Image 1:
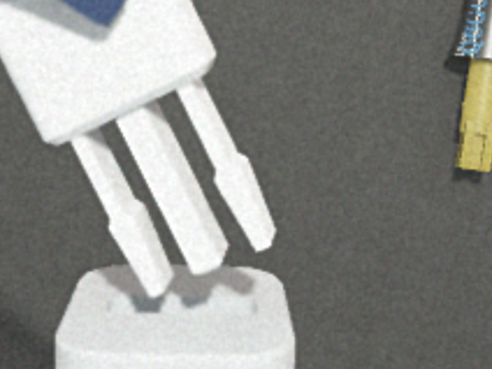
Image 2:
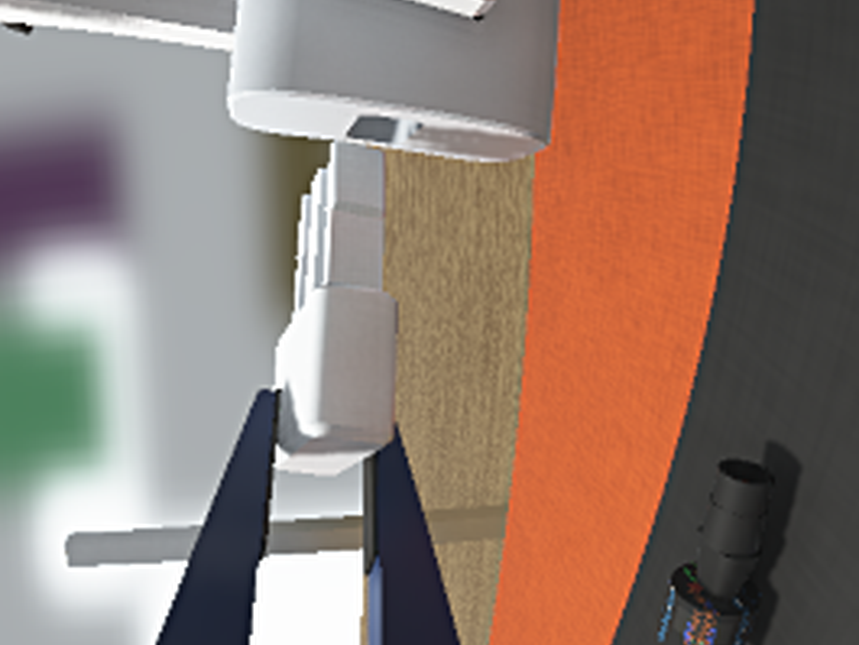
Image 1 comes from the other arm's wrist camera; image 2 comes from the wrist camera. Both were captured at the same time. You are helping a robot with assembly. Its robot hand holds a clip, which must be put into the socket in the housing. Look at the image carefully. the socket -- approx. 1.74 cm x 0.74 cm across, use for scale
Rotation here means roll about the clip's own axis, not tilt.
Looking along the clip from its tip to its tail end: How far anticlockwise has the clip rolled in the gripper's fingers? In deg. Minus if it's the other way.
9
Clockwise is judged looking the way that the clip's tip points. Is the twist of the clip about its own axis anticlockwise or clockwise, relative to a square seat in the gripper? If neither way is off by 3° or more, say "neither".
Clockwise
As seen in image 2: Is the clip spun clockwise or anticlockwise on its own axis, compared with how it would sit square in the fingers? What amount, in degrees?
9° clockwise
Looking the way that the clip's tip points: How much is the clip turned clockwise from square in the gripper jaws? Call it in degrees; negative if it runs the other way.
9
